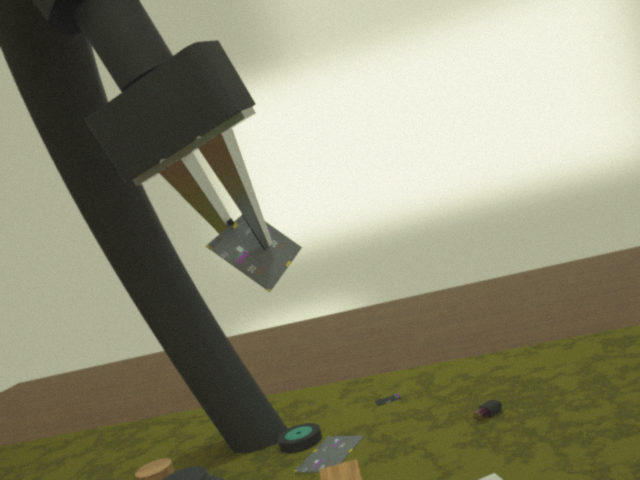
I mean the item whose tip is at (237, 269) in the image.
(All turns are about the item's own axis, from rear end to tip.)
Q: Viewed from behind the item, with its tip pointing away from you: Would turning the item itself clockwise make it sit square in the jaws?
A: No
